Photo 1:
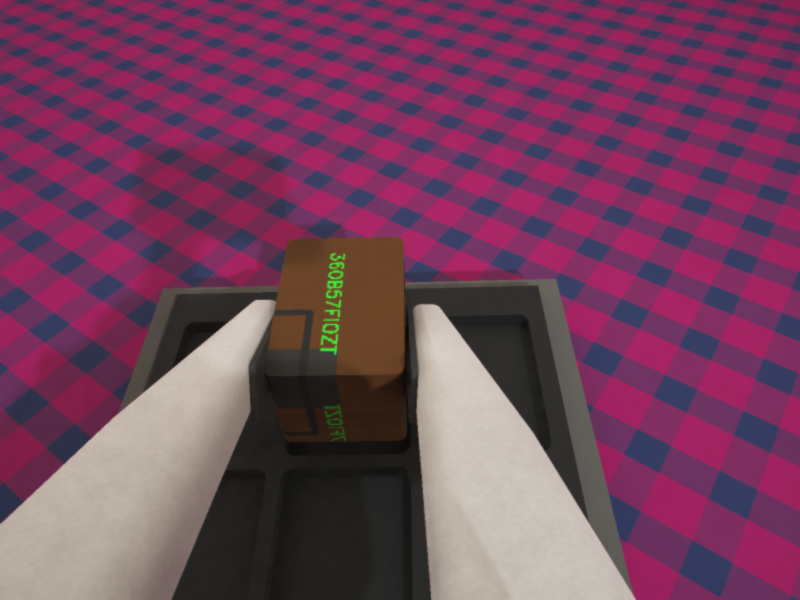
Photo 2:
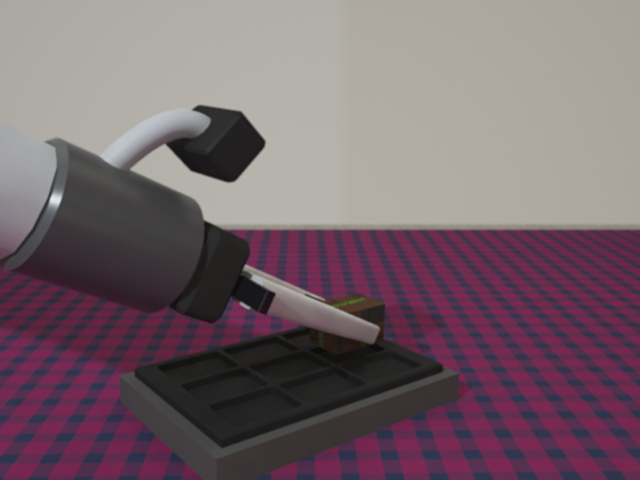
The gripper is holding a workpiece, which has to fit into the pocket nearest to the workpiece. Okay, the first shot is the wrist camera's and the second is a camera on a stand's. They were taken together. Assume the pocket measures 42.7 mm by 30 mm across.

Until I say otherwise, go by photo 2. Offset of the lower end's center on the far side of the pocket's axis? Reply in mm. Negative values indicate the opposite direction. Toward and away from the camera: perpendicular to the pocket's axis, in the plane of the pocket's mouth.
-0.5
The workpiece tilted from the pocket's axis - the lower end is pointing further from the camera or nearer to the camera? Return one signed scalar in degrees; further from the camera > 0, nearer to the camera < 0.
0
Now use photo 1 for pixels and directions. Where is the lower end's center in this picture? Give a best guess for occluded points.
(349, 368)
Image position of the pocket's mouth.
(351, 380)
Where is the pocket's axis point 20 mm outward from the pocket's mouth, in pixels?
(344, 330)
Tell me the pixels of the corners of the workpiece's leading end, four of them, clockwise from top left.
(302, 309), (405, 307), (406, 440), (283, 442)
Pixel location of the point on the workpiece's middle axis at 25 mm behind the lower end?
(340, 301)
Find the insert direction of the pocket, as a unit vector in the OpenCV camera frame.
[0.04, 0.68, 0.73]
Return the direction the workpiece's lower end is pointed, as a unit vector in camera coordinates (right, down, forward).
[0.03, 0.68, 0.73]
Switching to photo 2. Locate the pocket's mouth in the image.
(347, 349)
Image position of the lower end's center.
(347, 341)
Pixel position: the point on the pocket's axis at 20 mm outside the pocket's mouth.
(348, 320)
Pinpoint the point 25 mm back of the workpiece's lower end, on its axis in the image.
(347, 304)
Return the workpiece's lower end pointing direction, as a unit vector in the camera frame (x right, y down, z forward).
[-0.01, 0.97, 0.23]
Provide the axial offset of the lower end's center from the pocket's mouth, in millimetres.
6.0 mm
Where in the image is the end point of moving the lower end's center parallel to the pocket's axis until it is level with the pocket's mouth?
(346, 349)
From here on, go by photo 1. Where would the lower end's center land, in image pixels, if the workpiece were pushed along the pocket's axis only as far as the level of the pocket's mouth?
(352, 382)
